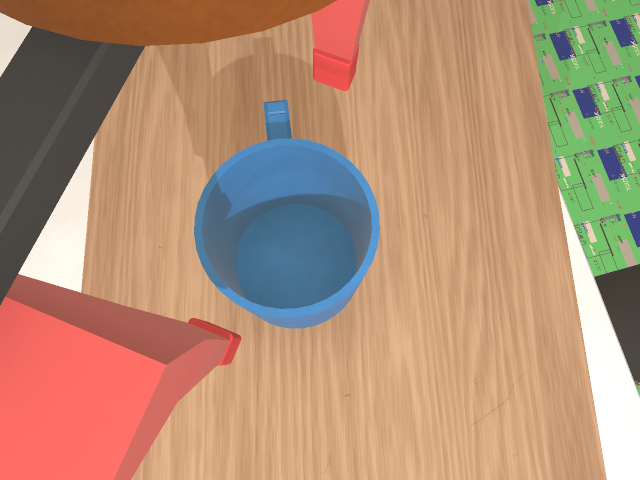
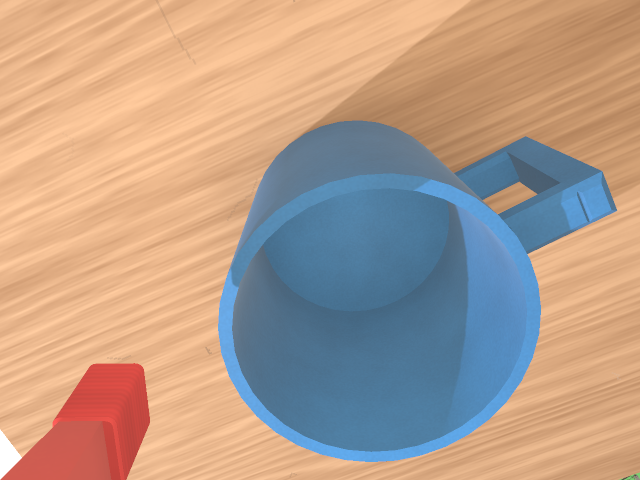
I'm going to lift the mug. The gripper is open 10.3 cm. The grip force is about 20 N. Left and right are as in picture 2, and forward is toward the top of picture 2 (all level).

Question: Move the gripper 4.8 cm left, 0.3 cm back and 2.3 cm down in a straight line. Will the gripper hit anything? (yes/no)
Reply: no
